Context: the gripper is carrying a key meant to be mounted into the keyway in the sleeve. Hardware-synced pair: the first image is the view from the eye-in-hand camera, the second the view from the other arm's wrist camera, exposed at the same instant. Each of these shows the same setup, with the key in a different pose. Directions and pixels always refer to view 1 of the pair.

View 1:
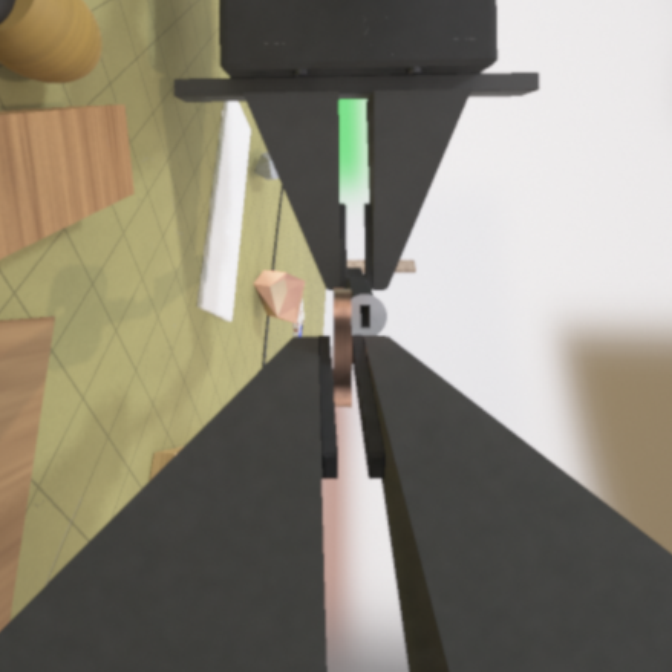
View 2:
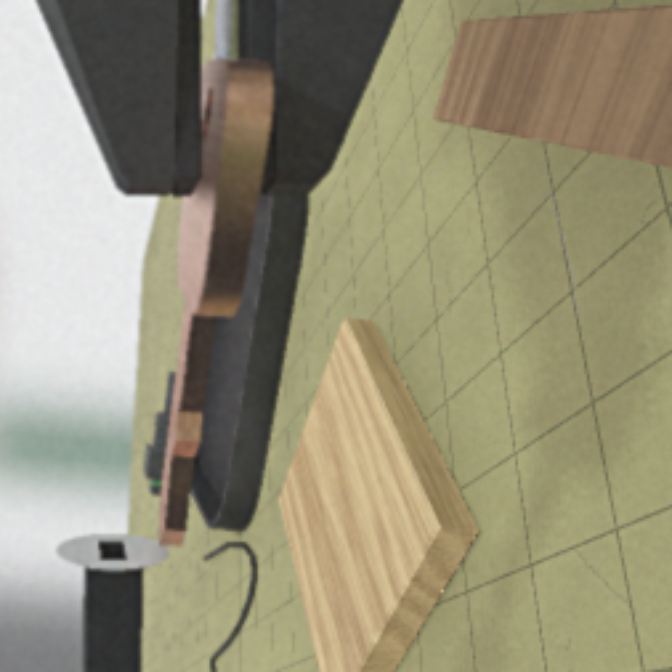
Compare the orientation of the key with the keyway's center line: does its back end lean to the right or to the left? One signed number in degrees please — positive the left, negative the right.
0
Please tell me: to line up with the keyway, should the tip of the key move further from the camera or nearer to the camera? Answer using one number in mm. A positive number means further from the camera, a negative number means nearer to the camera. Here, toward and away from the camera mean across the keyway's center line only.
-0.3
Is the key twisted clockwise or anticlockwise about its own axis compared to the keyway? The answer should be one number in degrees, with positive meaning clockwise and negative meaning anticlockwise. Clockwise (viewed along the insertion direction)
1

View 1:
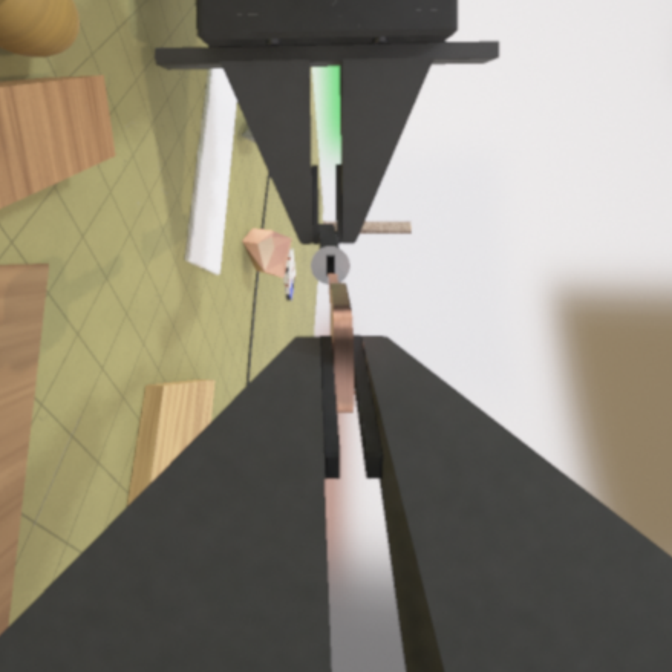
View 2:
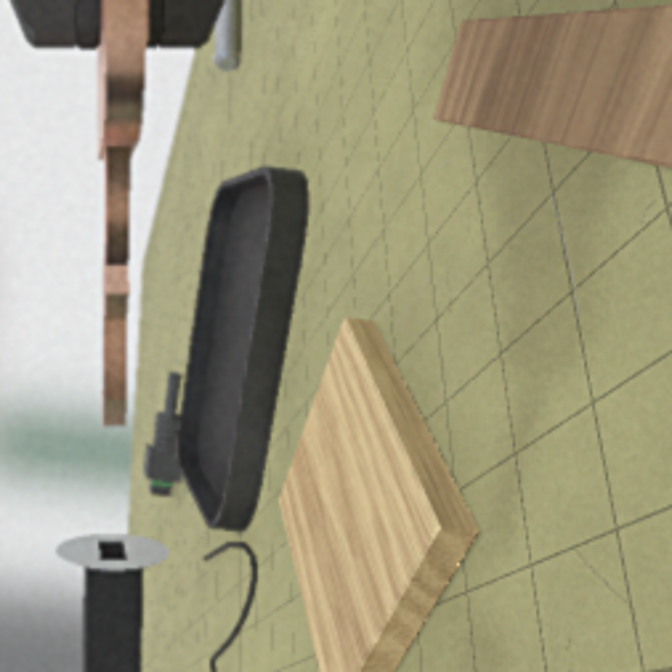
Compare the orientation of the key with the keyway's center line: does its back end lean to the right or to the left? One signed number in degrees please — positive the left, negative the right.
0
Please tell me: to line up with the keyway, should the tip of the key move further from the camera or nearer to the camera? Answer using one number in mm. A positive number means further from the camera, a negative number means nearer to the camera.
0.0
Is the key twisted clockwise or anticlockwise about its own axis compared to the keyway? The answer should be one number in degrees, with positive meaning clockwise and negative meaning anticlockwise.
0

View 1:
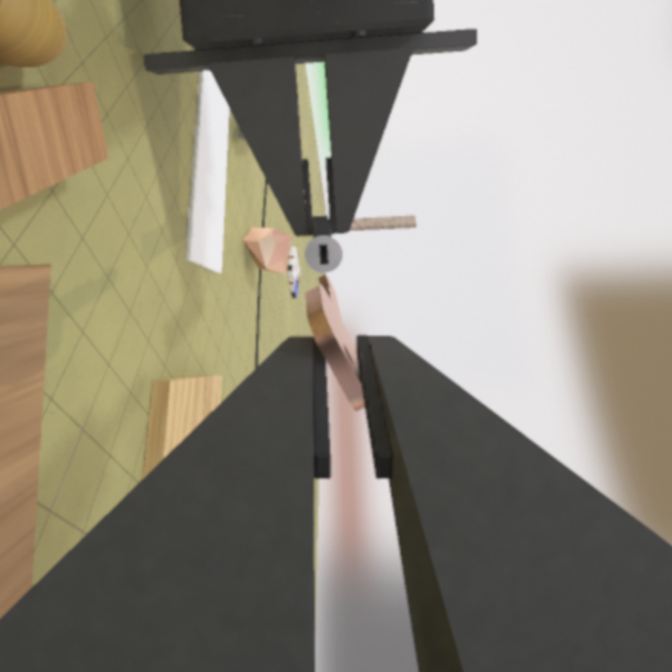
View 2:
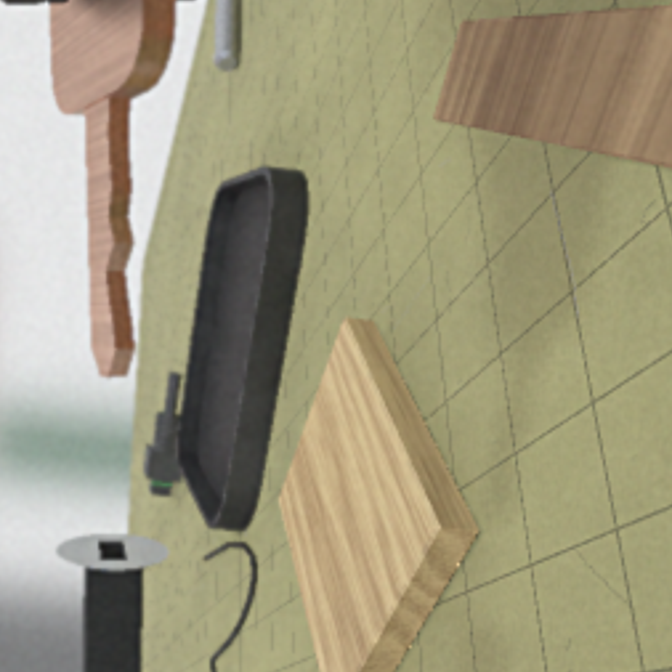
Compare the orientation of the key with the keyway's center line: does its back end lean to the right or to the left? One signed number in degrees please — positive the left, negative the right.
-2
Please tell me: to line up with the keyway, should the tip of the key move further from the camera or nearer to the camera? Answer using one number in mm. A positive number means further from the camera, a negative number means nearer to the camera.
-2.2
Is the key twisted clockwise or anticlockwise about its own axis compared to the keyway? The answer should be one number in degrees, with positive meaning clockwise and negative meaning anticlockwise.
-24

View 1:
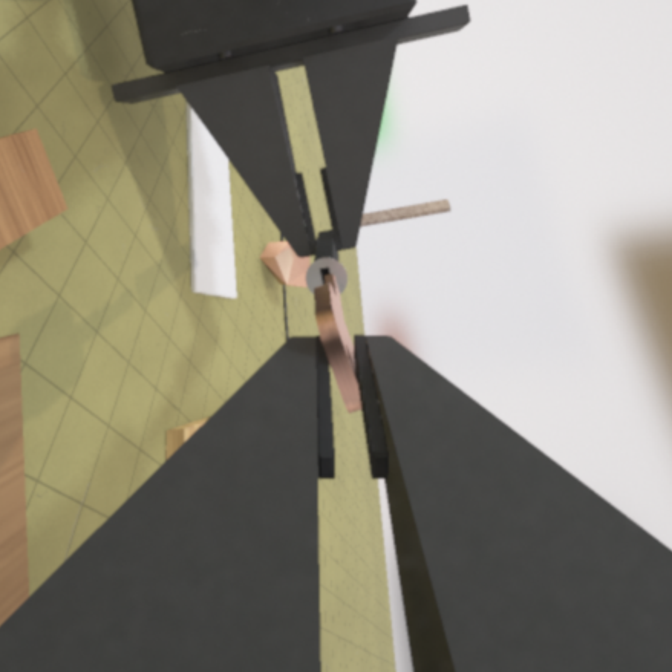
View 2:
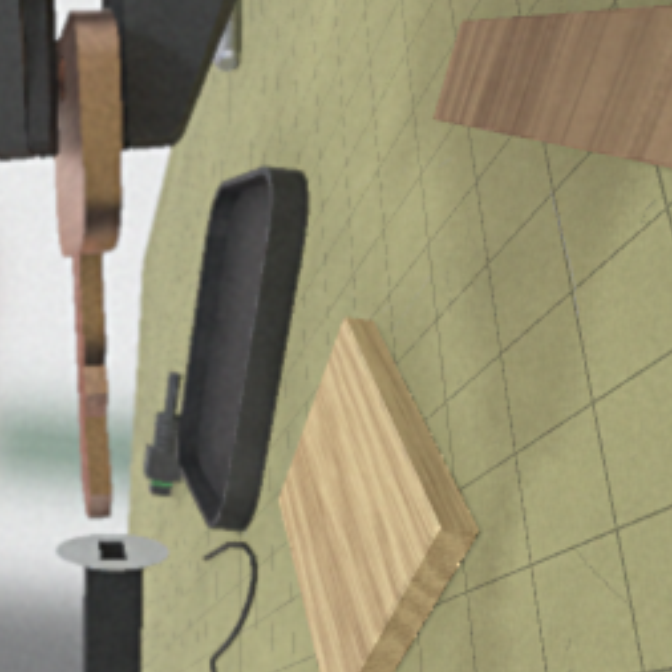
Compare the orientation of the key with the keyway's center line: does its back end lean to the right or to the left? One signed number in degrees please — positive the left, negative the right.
-3
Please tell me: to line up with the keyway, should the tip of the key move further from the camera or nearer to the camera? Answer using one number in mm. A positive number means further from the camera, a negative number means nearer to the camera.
0.9
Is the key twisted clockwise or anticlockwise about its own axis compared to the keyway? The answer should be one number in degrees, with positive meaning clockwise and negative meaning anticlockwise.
-7

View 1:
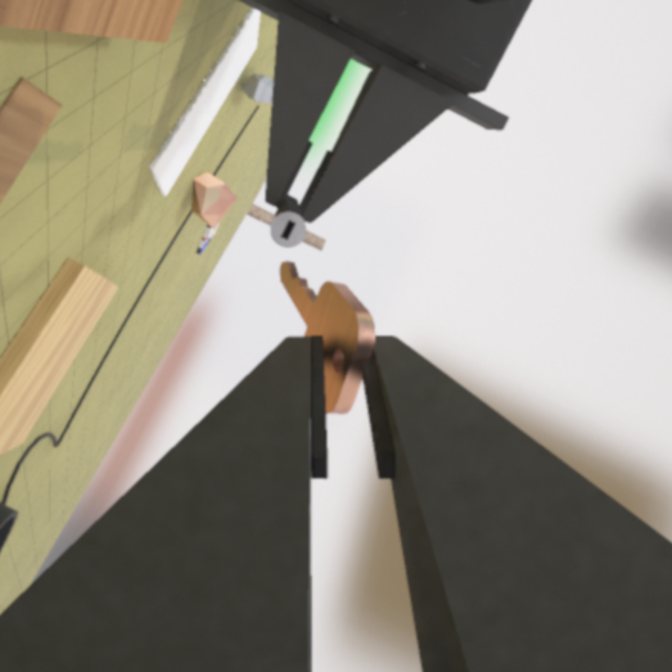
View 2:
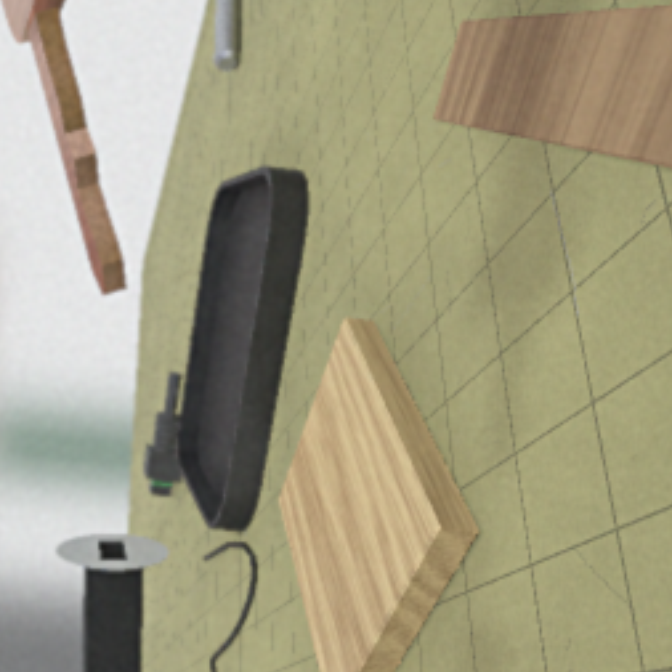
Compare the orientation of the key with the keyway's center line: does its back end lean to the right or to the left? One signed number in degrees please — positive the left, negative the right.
-14
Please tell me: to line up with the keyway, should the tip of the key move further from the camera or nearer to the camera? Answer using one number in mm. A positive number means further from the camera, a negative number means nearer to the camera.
-2.9
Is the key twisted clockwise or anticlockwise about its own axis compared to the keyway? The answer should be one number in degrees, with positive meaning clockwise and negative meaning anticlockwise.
-10

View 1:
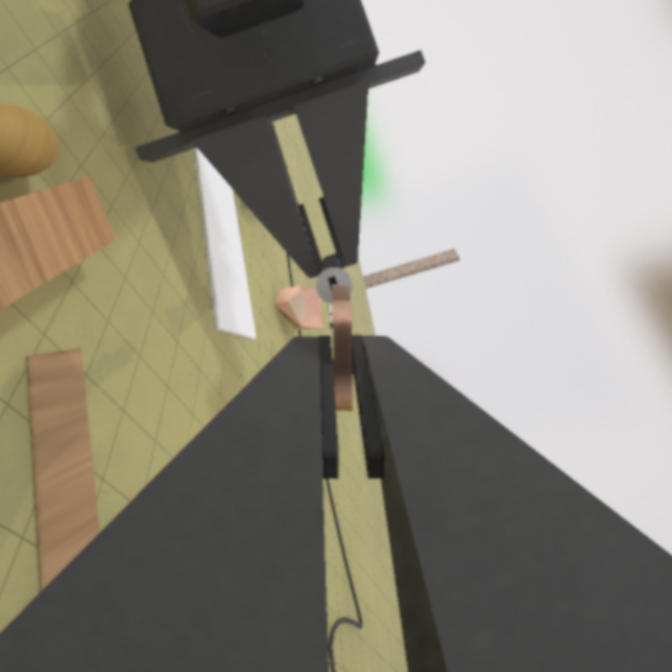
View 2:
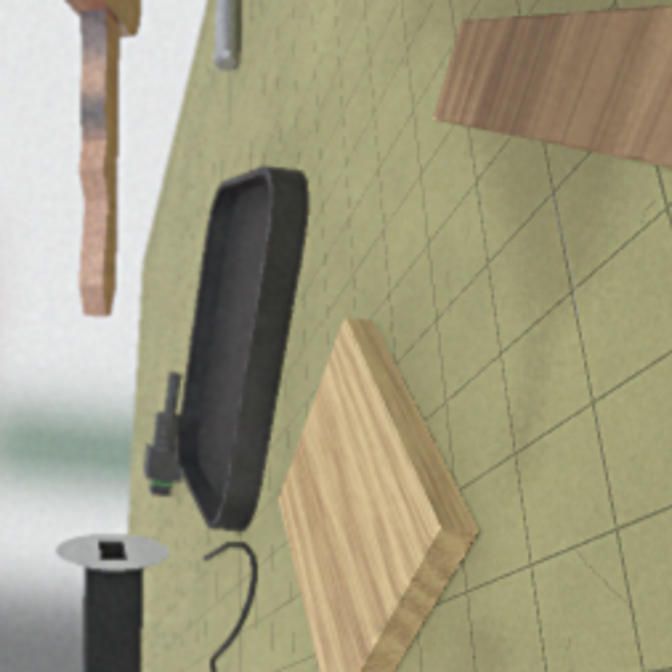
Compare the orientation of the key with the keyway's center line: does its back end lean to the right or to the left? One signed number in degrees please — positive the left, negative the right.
0
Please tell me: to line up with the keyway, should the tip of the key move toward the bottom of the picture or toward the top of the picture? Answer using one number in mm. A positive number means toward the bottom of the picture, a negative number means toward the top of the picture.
2.1
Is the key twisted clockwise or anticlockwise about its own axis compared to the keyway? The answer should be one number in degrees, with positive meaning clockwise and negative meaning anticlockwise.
18
